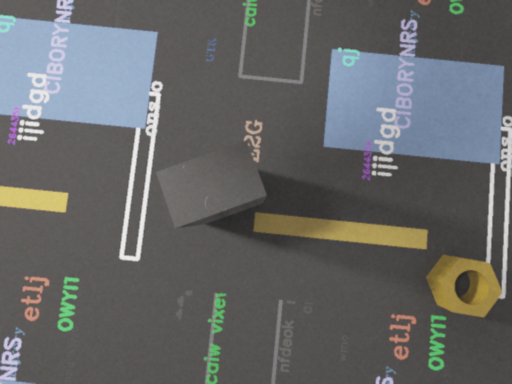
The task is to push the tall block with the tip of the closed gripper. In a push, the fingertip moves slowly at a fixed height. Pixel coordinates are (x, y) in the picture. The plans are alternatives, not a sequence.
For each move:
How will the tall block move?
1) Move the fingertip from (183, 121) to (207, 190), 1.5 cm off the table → It slides, and turns counterclockwise by about 25° (seen from above).
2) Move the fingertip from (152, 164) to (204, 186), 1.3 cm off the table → It slides, and turns counterclockwise by about 20° (seen from above).
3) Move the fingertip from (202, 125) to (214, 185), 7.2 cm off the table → It starts to tip over.
